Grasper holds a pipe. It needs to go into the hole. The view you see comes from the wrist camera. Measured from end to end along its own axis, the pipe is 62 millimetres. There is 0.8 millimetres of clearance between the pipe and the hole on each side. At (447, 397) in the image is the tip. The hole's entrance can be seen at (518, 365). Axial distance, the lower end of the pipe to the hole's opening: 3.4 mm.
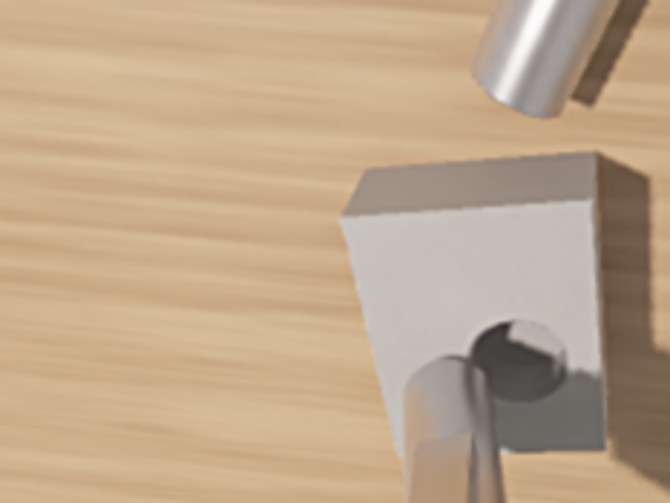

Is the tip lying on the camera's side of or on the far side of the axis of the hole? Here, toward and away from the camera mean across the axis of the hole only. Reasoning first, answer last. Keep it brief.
Tip at (447, 397), hole at (518, 365)
Gap along the axis ≈ 3.4 mm
Pushed straight in, it lands at (449, 387)
Its miss has a component of 35.4 px away from the camera
Scale that way ≈ 3.88 px/mm
Offset = 35.4 / 3.88 = 9.1 mm
=> far side
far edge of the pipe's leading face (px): (442, 432)
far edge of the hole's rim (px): (509, 403)
